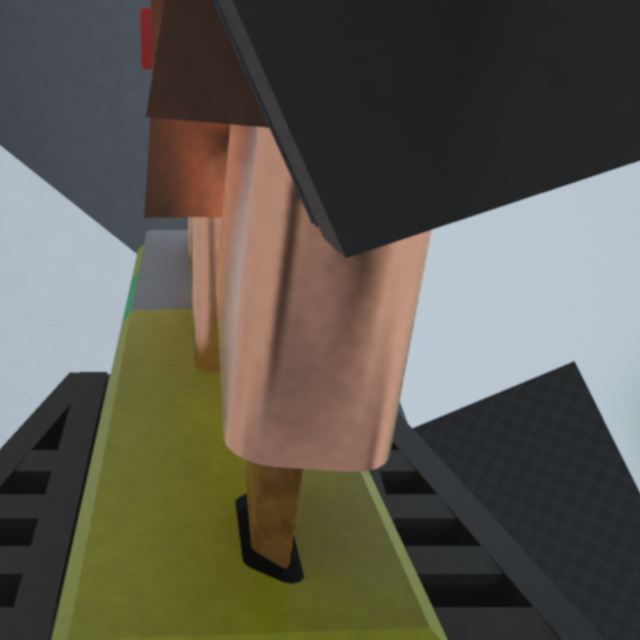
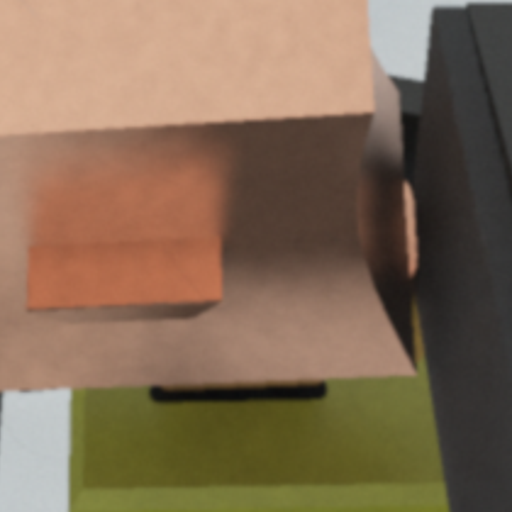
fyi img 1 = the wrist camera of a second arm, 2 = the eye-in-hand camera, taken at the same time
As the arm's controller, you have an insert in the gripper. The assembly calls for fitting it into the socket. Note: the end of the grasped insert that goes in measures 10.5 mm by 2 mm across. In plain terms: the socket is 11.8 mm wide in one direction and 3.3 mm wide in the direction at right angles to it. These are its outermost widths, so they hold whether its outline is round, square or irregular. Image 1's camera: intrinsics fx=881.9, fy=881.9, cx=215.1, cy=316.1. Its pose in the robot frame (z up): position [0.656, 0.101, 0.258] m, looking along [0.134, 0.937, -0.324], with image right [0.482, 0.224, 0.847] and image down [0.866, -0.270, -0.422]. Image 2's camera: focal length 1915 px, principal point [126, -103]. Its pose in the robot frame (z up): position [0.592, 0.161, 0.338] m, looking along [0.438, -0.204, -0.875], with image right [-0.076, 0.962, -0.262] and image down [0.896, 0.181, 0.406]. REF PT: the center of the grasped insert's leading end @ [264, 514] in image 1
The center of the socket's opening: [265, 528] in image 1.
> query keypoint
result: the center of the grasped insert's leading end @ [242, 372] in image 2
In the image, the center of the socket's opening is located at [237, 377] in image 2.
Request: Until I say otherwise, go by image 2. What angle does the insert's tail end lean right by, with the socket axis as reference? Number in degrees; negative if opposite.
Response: -7
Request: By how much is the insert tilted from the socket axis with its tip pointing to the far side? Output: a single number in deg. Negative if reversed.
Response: 5
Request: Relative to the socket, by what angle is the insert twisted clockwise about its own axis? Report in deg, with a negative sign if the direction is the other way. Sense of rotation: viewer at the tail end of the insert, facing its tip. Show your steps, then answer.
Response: Across its tip, its midline runs from [169, 375] to [316, 369]
Matched to the socket, that would run from [169, 376] to [316, 368]
So it's rolled about 1° clockwise
=> 1
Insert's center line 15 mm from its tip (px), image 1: [294, 281]
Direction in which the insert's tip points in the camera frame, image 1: [-0.09, 0.92, 0.38]
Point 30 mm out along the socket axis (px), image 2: [229, 163]
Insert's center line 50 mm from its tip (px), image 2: [100, 41]
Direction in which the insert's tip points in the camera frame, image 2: [0.18, 0.50, 0.85]
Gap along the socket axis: 0.8 mm
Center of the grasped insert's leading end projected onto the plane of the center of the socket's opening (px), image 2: [242, 377]
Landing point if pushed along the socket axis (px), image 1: [264, 526]
